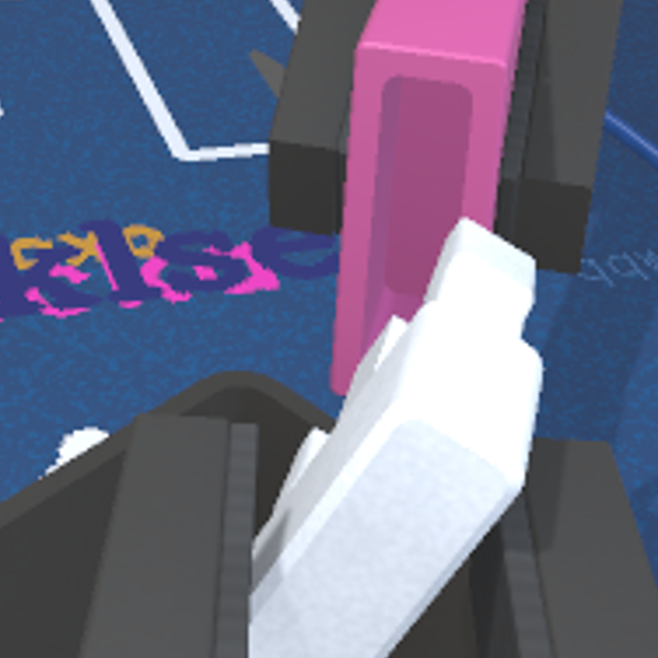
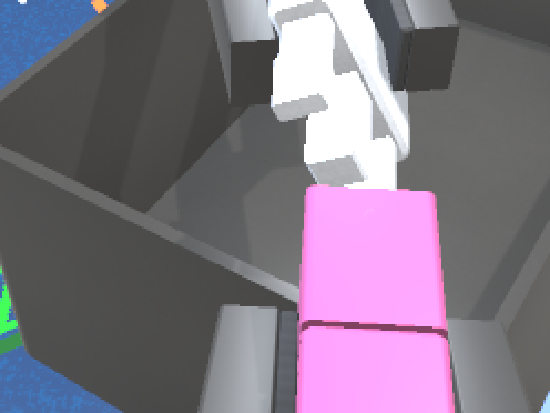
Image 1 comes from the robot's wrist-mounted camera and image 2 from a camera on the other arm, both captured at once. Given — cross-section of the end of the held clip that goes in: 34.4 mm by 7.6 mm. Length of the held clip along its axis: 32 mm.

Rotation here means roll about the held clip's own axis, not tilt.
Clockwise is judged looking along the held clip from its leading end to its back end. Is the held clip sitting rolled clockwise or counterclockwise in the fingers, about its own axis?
Counterclockwise
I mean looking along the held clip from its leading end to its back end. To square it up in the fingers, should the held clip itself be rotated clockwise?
Yes
